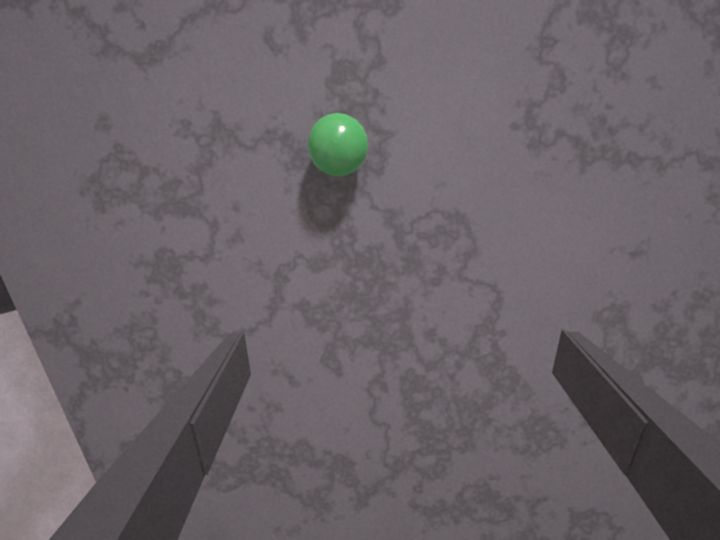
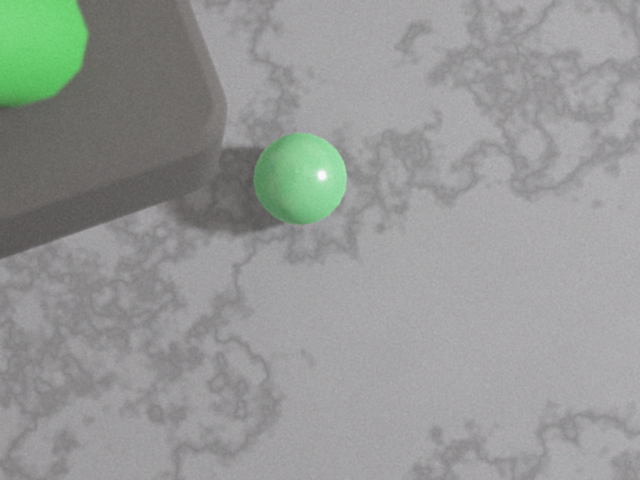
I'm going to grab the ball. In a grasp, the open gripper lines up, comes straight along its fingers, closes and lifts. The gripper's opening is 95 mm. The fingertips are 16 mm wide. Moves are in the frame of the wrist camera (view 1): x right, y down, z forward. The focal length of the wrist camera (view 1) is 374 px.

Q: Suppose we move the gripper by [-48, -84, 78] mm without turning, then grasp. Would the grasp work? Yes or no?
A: Yes
